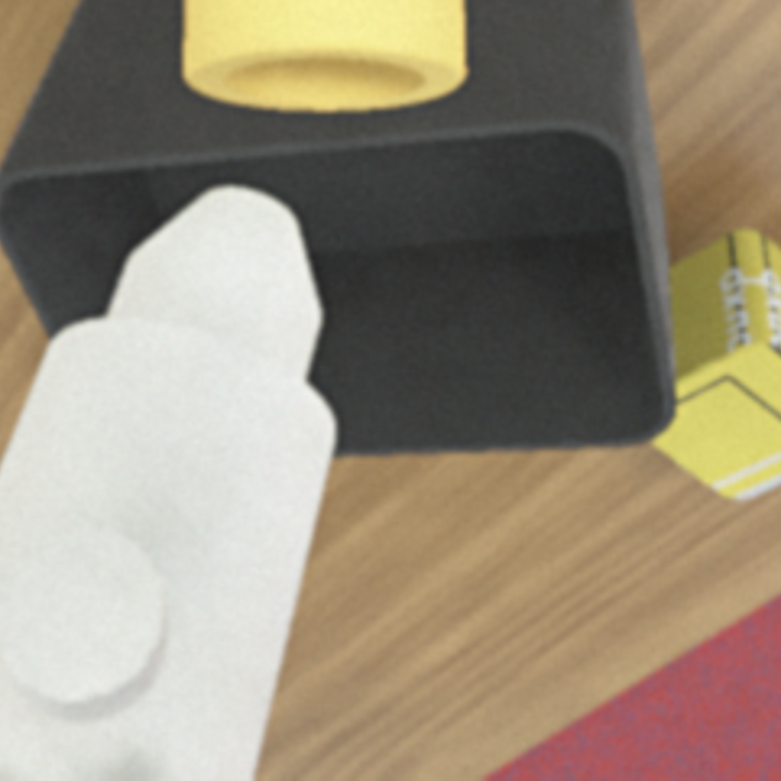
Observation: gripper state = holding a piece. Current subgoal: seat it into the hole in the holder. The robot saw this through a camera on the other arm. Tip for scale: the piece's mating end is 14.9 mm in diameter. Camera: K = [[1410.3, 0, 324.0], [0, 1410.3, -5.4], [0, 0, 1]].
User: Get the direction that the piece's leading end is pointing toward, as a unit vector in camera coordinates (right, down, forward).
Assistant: [0.23, -0.72, 0.66]
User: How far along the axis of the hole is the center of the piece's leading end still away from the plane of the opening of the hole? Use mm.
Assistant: 11 mm
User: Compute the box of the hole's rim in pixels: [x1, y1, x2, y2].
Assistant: [222, 57, 426, 103]
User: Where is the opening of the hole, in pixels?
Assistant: [324, 81]
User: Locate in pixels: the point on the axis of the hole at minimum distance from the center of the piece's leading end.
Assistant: [324, 221]
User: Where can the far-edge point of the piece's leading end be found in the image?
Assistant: [242, 244]
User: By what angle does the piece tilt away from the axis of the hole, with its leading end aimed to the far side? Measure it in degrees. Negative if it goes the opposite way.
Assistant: 26
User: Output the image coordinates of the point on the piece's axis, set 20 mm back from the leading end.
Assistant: [170, 458]
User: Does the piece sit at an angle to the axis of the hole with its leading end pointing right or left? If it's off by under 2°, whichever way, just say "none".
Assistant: right
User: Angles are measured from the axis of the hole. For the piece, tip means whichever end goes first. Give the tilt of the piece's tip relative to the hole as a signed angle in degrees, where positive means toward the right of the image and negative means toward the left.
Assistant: +14°
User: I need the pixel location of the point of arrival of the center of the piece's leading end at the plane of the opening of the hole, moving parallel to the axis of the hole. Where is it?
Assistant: [249, 77]
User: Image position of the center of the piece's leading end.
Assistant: [247, 219]
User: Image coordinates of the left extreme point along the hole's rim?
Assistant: [222, 81]
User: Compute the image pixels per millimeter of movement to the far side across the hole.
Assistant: 2.8
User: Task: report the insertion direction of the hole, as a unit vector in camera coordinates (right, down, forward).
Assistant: [0.00, -0.96, 0.28]
